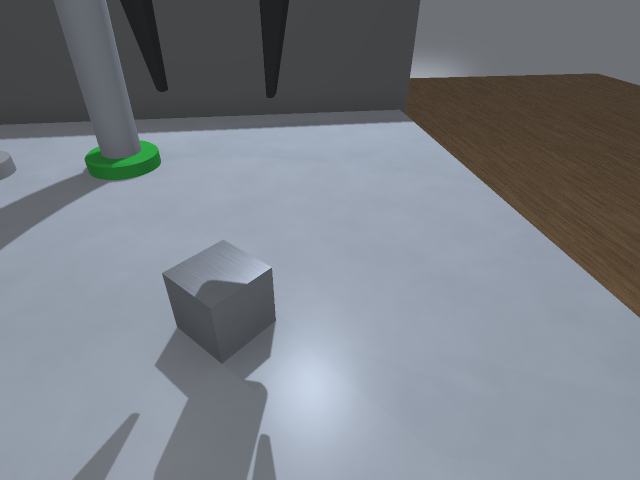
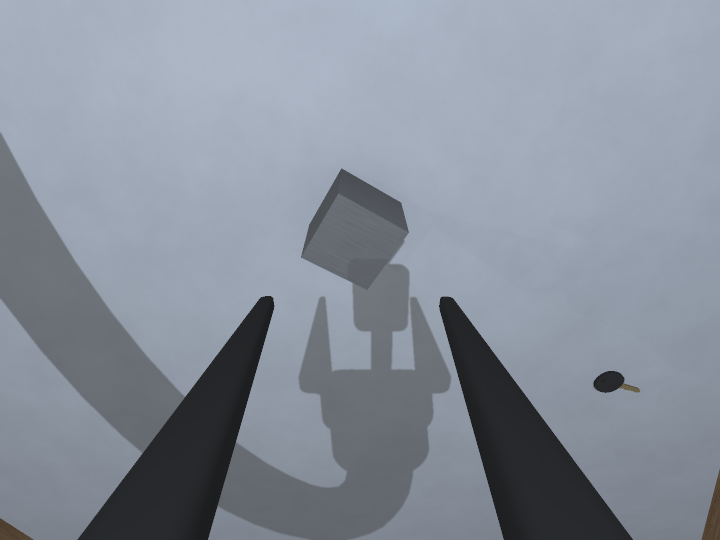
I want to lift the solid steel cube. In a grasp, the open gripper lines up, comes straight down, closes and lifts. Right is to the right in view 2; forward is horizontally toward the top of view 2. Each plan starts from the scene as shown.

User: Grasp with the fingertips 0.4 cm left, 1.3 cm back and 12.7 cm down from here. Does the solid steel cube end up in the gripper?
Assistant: No

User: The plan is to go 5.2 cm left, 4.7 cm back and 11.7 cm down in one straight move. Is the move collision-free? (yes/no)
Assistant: no

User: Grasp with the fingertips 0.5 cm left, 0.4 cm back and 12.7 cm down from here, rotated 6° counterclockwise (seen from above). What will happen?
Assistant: It slips out as the fingers close.

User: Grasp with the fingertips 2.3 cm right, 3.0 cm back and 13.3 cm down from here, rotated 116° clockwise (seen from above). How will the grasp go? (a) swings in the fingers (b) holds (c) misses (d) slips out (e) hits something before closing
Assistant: e

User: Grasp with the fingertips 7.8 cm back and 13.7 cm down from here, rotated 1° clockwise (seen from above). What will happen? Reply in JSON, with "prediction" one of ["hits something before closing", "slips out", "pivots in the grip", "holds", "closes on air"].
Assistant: {"prediction": "closes on air"}

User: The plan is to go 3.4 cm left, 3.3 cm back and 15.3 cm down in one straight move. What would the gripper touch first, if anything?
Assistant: The solid steel cube

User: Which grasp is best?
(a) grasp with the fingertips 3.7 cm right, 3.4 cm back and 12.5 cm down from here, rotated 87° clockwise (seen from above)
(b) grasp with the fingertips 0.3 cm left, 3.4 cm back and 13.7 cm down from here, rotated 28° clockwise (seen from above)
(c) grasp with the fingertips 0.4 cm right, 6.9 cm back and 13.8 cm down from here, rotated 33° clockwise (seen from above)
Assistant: (b)

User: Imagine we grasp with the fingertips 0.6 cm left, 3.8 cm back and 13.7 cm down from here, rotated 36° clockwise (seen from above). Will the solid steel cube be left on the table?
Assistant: No

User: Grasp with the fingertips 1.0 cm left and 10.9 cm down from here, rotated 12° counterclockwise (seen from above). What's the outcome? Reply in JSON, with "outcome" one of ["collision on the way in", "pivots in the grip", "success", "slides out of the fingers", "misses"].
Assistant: {"outcome": "slides out of the fingers"}
